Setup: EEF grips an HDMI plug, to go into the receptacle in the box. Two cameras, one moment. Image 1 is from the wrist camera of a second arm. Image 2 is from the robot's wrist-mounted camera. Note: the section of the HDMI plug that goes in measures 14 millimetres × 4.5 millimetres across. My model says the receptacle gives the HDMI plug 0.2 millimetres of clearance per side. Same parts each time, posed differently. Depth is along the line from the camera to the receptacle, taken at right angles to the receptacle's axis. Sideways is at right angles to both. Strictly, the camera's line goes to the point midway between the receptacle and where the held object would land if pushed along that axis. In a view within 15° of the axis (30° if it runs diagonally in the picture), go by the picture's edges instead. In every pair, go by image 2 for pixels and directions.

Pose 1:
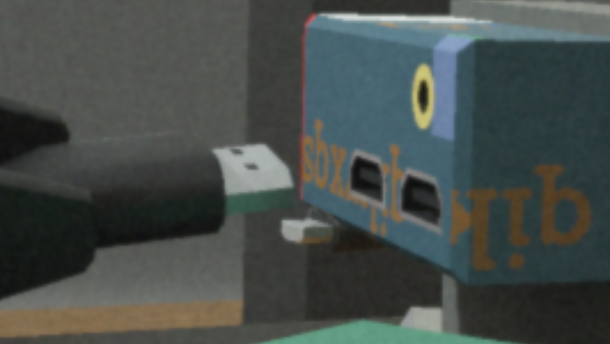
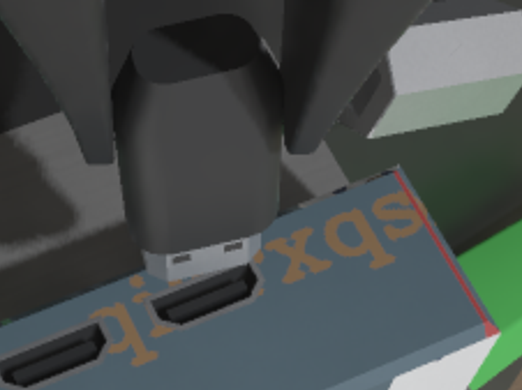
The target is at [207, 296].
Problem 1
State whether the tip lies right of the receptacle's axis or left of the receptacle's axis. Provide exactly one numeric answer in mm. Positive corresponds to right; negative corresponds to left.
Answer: -1
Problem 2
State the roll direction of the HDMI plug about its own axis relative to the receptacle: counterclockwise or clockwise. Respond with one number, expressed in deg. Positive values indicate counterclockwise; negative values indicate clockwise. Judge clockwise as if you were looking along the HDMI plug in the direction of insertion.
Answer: -12
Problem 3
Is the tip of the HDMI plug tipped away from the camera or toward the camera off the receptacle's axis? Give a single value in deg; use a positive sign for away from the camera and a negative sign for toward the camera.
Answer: -3

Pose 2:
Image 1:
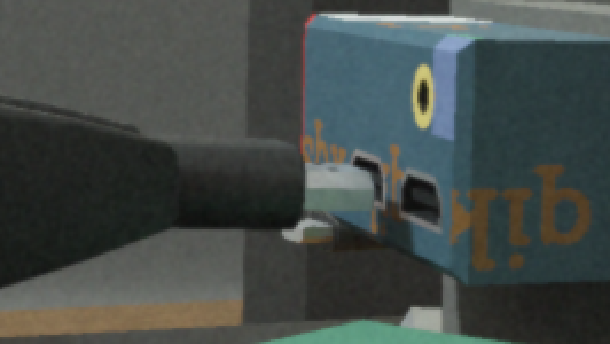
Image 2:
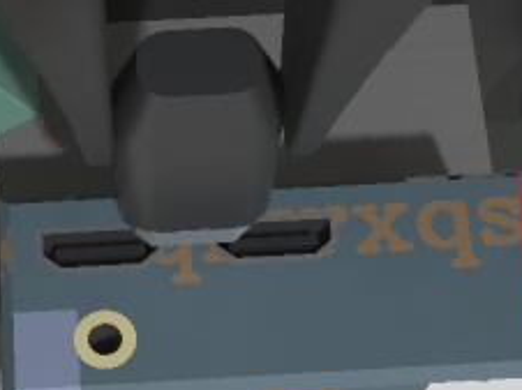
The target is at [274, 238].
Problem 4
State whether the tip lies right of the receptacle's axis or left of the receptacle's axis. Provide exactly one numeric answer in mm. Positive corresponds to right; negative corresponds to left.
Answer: -10
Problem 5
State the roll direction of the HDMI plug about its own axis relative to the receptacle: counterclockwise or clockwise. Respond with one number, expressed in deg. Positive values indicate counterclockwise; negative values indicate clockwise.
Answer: 0
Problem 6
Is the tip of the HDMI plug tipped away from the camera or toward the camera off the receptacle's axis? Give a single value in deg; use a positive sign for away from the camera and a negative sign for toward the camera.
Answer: 2

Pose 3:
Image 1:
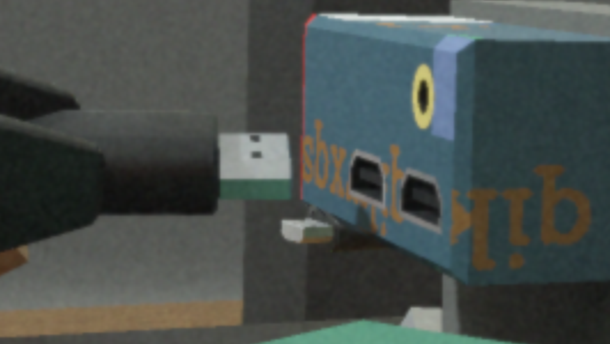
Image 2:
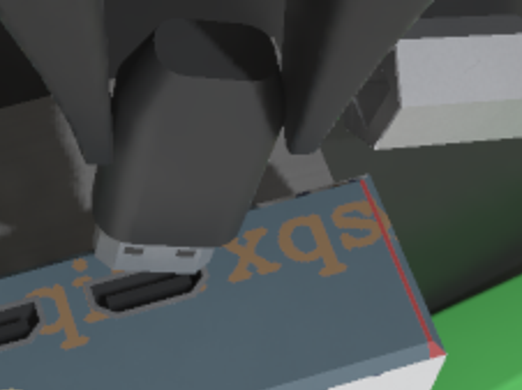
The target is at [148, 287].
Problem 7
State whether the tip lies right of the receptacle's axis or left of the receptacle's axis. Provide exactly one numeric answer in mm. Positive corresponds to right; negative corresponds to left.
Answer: 1
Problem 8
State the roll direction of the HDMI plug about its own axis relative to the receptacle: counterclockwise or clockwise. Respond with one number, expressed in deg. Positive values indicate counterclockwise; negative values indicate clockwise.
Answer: -13
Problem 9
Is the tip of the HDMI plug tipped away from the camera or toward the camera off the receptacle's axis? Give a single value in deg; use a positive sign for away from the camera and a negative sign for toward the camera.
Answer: -4

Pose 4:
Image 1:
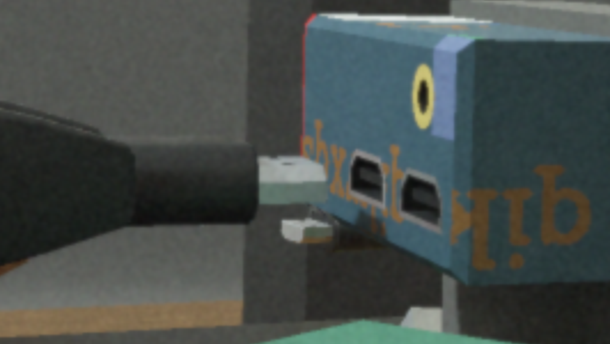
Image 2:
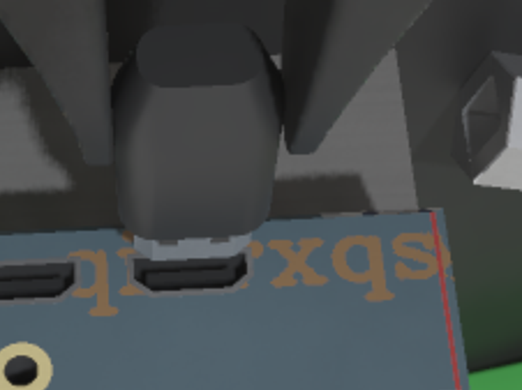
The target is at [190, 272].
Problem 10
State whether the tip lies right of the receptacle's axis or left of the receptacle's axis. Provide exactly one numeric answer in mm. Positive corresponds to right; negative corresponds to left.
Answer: 0
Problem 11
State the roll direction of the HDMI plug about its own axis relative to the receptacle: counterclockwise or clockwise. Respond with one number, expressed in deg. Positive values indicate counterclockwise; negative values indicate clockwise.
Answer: 0
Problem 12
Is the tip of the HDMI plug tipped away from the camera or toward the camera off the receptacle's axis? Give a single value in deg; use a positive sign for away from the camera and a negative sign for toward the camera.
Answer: 0

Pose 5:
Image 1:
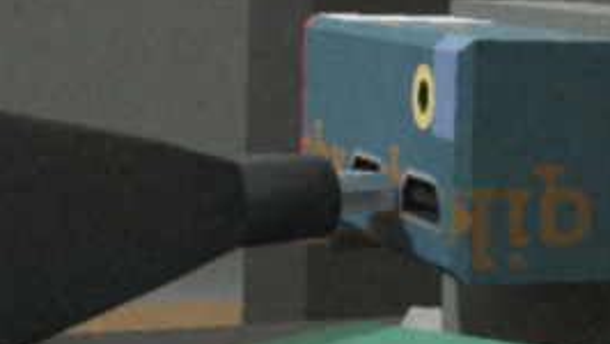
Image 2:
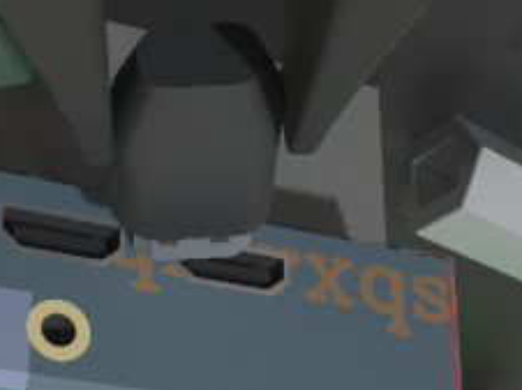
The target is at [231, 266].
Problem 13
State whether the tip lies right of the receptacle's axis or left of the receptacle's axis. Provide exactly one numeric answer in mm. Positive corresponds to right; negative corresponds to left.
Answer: -5
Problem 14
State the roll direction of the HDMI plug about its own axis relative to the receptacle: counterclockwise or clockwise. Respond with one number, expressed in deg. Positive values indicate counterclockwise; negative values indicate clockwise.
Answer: 4
